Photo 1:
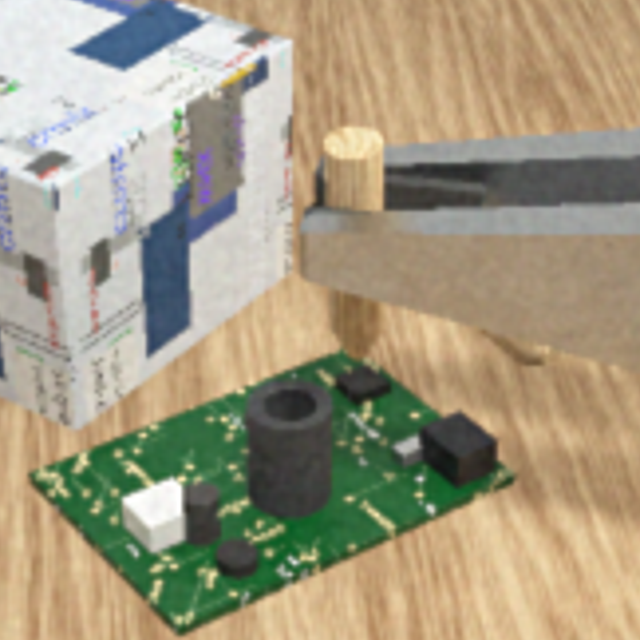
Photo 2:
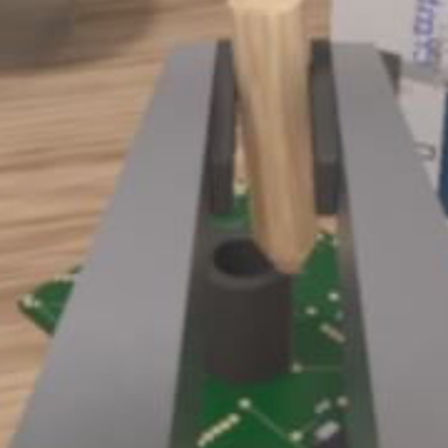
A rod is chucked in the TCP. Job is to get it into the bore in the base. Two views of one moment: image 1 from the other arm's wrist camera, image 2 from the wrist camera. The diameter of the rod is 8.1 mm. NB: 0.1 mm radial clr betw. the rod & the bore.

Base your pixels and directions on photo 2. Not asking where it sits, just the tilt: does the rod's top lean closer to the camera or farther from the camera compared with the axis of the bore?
Farther

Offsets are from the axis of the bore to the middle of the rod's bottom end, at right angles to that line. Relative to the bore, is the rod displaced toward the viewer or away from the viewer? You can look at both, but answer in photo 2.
Toward the viewer

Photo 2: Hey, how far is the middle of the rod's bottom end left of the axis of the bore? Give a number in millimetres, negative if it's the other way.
-5.7

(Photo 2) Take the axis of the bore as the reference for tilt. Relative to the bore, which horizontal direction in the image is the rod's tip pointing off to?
Right

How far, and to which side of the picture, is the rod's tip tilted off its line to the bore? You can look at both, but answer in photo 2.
5° to the right
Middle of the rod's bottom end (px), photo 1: (358, 353)
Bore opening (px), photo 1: (289, 404)
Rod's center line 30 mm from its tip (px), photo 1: (354, 178)
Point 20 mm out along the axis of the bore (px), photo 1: (289, 288)
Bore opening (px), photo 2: (244, 256)
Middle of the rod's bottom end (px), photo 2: (289, 265)
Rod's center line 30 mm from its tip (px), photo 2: (269, 44)
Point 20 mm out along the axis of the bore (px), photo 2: (242, 126)
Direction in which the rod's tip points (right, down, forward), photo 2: [0.08, 0.88, 0.47]
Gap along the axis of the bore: 6.3 mm
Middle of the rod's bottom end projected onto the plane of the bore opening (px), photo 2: (289, 305)
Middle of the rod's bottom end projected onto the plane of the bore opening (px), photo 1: (357, 388)
